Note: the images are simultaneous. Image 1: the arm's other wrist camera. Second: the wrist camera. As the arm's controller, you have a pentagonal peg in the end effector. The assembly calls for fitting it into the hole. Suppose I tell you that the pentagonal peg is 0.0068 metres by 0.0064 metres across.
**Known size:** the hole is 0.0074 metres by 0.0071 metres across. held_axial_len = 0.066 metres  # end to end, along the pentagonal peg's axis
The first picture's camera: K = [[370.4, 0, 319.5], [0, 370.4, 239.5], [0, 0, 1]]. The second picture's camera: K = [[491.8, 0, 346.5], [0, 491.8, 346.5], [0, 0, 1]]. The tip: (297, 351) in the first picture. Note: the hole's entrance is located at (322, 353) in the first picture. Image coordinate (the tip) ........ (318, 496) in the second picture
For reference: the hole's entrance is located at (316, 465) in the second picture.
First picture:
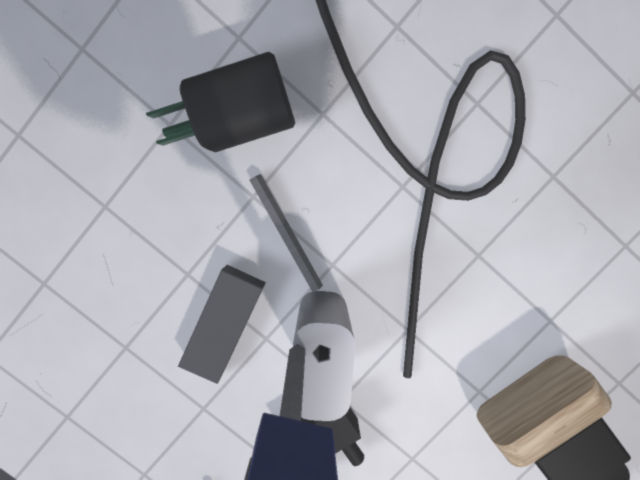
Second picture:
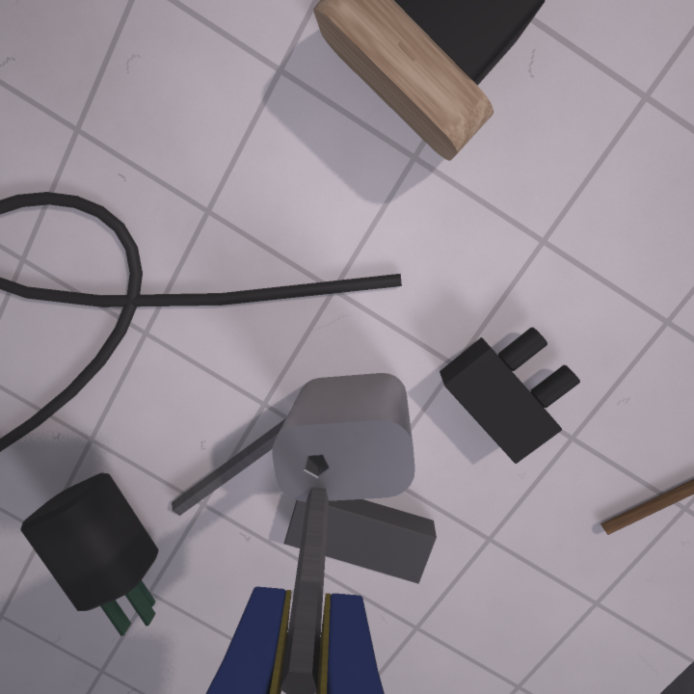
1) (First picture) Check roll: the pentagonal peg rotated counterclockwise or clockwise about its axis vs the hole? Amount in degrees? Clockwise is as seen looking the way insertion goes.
12° clockwise

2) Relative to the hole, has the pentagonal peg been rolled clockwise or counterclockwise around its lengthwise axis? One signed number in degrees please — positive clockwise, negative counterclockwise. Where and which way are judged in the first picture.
12

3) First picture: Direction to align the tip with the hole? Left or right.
Right

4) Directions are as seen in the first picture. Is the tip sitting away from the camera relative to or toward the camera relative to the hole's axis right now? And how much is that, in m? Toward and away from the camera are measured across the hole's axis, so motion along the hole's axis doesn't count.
0.0005 m toward

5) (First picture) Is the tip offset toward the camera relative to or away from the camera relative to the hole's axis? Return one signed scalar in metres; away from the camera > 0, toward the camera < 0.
-0.0005

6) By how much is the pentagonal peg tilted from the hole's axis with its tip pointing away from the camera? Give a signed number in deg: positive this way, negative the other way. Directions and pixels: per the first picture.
-5

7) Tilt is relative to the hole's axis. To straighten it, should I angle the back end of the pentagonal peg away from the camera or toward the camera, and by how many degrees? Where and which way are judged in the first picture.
Toward the camera, 5 degrees
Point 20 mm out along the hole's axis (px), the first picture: (322, 378)
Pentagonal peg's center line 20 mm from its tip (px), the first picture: (294, 380)
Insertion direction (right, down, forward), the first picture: [0.00, -0.14, 0.99]
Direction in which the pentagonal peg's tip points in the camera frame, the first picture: [-0.01, -0.22, 0.98]
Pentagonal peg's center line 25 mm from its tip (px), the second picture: (313, 545)
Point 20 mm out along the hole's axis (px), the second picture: (305, 500)
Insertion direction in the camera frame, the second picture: [0.08, -0.24, 0.97]
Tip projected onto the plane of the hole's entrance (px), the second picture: (318, 495)
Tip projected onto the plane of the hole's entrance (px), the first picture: (297, 351)

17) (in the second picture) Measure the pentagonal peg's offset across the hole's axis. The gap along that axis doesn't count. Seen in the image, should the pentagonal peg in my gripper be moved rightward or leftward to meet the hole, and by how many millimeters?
Leftward, 3.0 mm

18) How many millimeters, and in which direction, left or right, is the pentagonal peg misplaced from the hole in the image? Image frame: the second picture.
3.0 mm, right
